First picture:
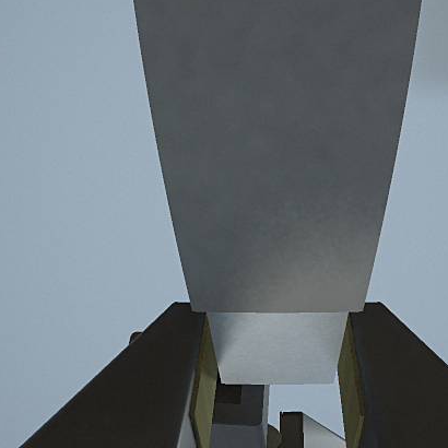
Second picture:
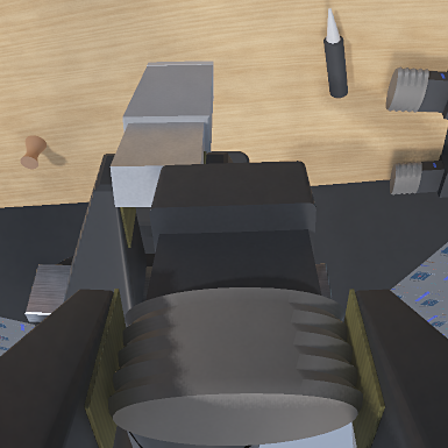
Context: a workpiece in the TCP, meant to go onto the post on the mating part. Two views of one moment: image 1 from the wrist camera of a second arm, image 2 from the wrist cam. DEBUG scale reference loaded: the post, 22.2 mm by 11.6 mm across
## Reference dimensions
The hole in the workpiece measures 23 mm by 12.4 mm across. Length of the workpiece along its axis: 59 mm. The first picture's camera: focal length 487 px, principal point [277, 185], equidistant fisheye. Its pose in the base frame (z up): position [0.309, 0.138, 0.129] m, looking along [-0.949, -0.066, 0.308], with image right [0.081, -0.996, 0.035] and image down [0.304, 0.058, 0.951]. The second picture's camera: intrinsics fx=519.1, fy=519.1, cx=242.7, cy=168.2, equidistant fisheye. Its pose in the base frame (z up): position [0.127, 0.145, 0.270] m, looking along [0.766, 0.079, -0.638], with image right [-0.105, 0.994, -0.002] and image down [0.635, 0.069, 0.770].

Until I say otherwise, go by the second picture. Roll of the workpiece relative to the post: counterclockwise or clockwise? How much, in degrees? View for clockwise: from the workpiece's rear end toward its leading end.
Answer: 2° counterclockwise

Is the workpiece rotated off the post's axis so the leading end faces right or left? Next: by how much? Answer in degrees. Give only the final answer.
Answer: 1° right

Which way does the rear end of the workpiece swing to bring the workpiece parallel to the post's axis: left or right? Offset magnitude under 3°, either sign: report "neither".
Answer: neither

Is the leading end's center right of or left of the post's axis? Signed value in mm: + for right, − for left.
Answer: 19

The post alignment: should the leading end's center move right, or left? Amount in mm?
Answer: 19 mm left

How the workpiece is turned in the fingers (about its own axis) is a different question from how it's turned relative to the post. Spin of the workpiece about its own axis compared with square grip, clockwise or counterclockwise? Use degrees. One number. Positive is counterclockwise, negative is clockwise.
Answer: 2

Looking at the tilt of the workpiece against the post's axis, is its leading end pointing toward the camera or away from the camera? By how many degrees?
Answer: 1° toward

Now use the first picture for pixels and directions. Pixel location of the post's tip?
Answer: [277, 359]

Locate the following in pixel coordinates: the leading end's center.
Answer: [190, 375]

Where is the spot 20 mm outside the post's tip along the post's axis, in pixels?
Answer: [277, 398]

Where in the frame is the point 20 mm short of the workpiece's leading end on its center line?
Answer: [204, 411]

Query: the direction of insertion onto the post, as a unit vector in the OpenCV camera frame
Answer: [0.00, -0.75, -0.66]

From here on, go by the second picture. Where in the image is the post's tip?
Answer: [156, 187]

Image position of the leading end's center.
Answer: [234, 204]

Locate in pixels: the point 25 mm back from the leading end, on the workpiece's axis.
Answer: [234, 272]

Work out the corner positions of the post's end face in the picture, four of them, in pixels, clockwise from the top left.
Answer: [110, 166], [200, 165], [202, 206], [115, 207]

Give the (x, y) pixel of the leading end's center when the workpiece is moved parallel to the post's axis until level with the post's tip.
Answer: [233, 187]

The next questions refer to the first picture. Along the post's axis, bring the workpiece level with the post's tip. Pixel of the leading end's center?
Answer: [185, 359]

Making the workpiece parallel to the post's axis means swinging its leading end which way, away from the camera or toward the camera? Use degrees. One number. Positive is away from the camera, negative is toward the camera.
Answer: -1

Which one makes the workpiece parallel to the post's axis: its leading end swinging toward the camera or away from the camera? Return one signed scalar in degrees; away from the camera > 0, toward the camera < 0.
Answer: -1
